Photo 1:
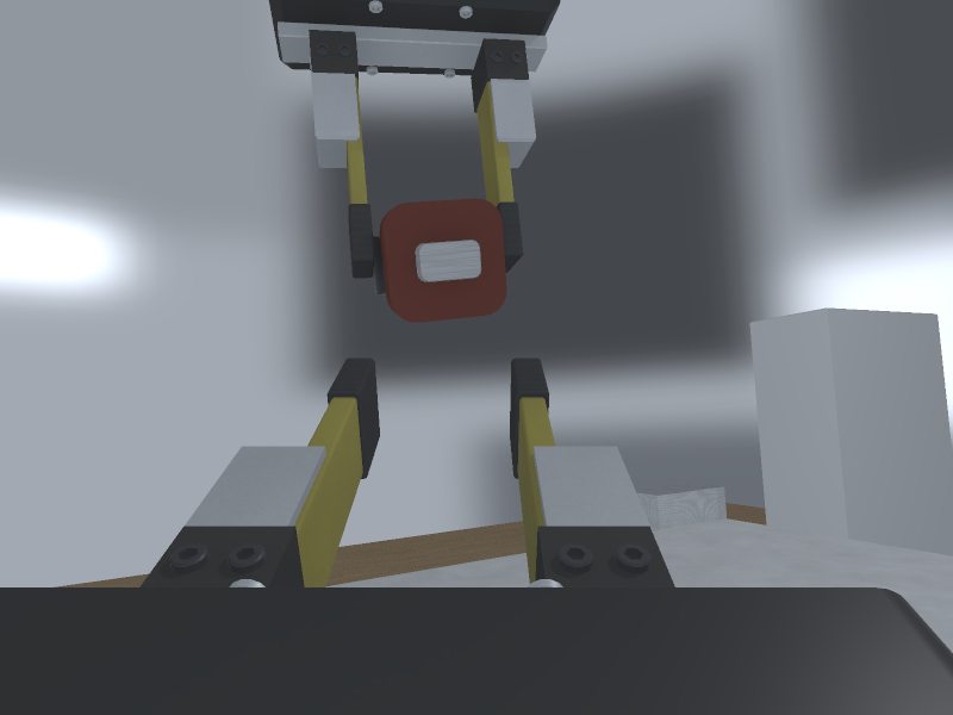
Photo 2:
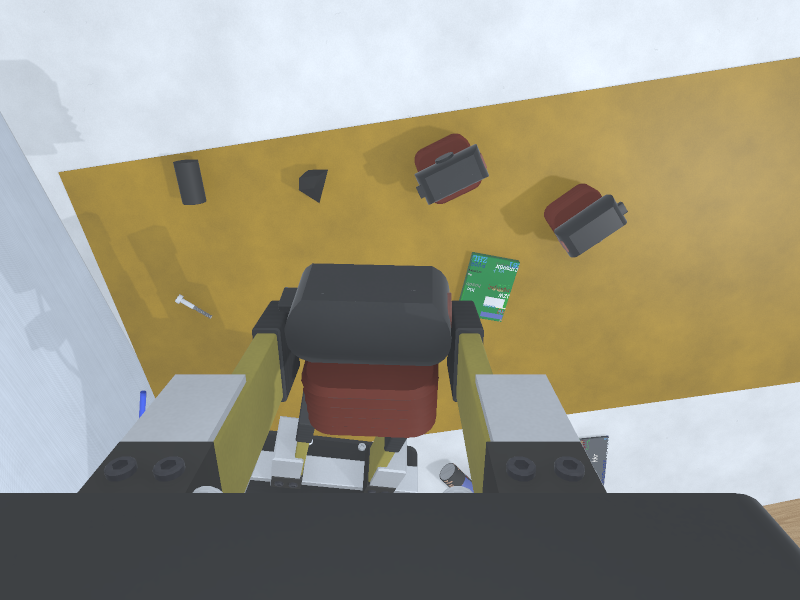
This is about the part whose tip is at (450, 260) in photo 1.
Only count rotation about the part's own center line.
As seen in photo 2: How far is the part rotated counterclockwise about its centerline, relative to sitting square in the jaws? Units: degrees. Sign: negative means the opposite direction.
-3
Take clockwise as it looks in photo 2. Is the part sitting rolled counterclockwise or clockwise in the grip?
Clockwise
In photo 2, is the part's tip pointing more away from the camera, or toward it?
Away
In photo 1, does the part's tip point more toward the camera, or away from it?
Toward
